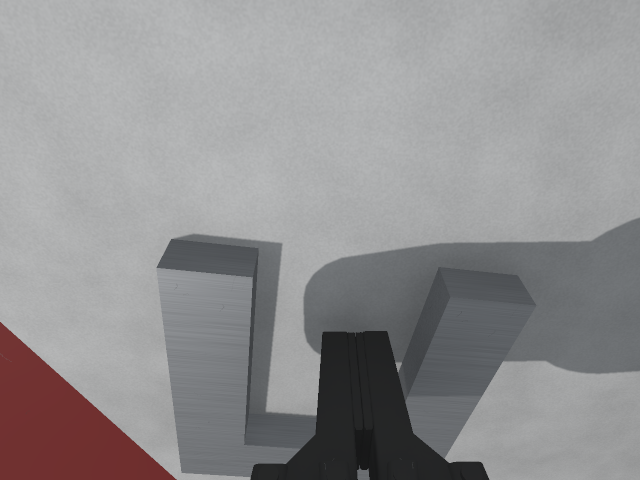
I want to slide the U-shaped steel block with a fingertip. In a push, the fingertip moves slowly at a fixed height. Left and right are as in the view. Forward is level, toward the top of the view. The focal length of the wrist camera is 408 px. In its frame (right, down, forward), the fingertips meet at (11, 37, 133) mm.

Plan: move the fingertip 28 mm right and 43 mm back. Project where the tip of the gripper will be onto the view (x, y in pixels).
(420, 427)

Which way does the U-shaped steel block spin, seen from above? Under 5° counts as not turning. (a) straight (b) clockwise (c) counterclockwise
b
